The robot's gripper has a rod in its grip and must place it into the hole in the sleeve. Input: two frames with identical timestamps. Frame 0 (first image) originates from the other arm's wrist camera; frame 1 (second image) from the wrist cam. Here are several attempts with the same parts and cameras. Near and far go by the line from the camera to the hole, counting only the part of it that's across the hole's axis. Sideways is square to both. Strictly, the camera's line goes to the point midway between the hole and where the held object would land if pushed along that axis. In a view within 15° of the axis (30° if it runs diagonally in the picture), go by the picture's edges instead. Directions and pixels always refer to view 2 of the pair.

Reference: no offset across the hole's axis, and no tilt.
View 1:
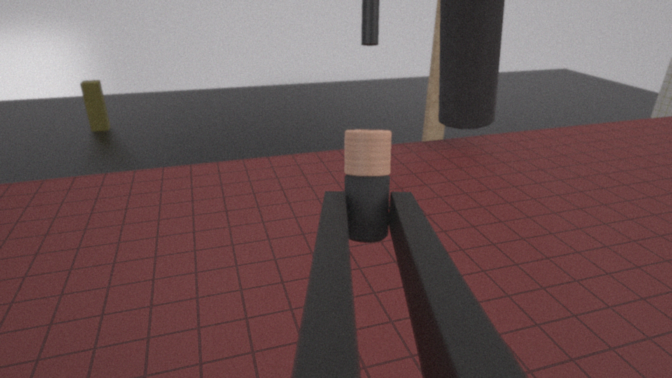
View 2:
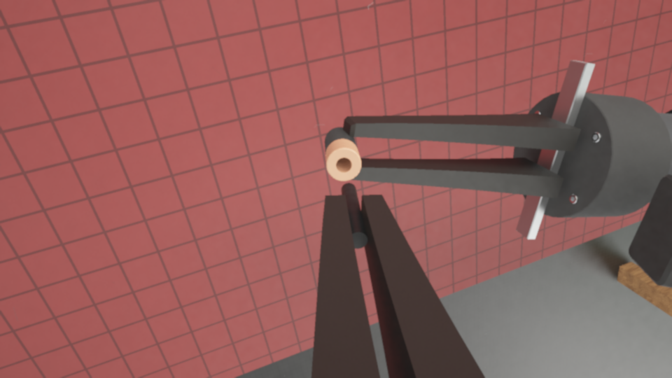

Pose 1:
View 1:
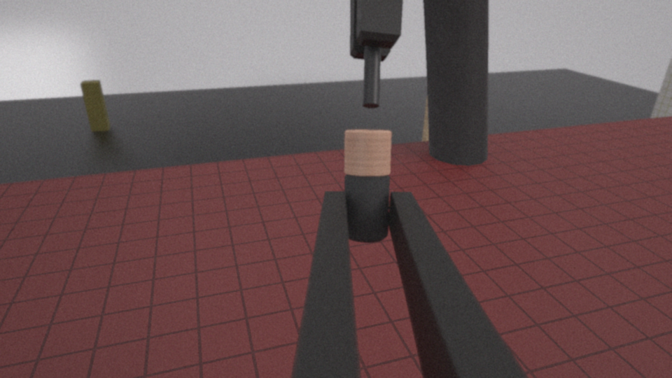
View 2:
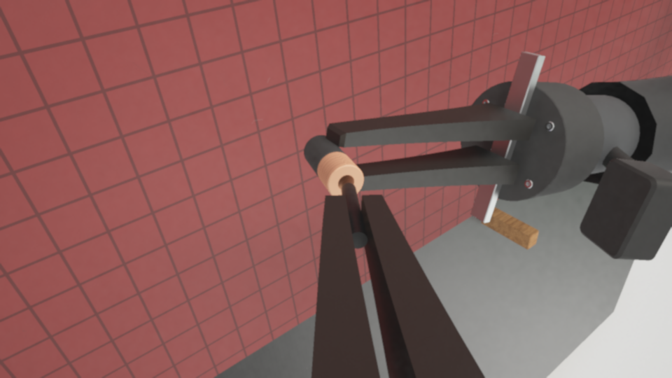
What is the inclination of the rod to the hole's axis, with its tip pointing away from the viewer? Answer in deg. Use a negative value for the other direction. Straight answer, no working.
14

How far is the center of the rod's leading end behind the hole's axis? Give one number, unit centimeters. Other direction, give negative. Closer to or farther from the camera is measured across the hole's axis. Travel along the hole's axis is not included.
-0.2

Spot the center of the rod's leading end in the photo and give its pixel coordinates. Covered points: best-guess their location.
[348, 189]

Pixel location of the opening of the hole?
[346, 182]

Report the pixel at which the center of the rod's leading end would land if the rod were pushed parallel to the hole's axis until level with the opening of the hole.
[341, 180]

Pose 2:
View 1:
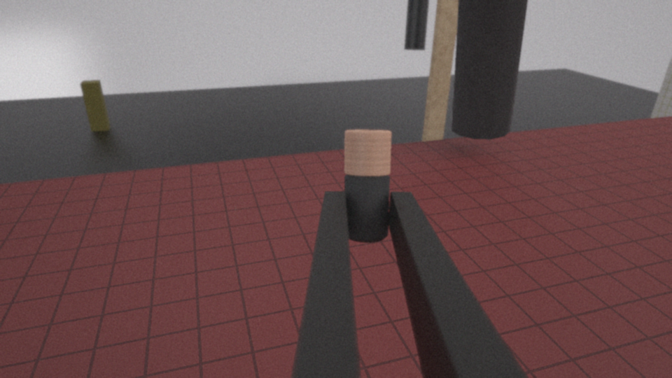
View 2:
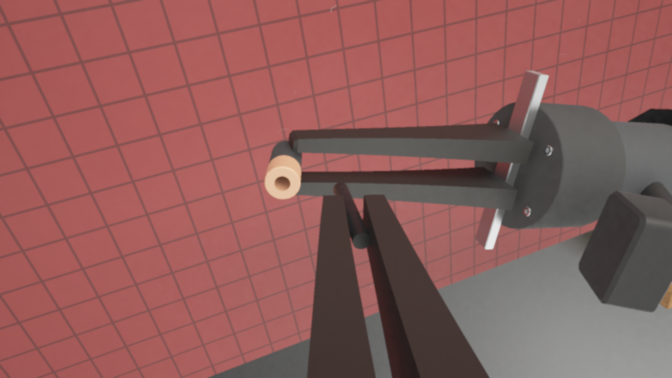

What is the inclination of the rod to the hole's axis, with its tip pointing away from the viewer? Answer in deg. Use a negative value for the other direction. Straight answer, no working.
1

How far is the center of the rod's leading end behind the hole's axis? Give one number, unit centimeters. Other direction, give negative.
-0.8

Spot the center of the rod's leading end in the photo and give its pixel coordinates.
[340, 189]

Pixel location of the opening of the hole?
[282, 183]

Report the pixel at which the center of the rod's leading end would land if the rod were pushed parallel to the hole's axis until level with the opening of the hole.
[337, 166]

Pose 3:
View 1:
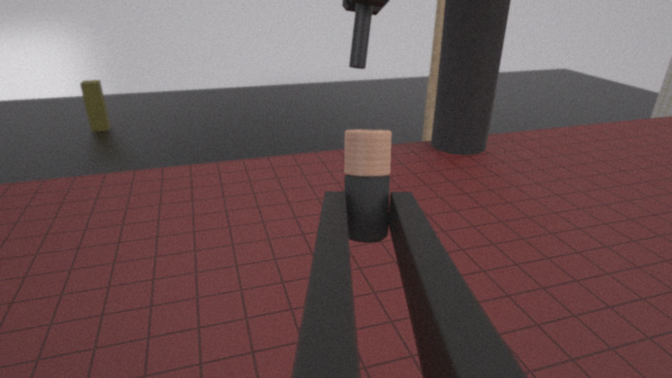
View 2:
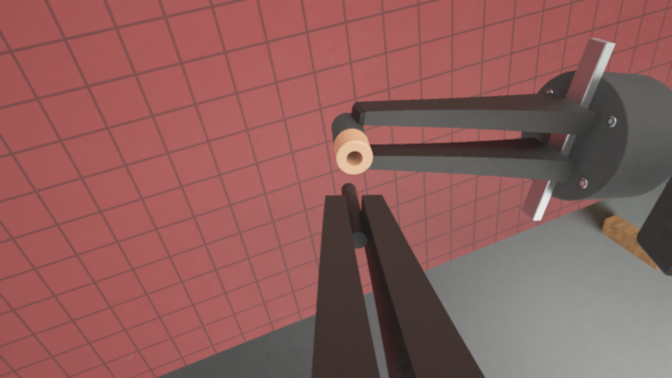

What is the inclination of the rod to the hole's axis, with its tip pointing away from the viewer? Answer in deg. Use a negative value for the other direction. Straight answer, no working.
6

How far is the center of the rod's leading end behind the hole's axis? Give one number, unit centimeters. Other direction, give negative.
0.2

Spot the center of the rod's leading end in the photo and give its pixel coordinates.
[348, 189]

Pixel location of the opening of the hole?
[354, 158]

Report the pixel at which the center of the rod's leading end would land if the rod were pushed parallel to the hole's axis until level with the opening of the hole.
[343, 165]
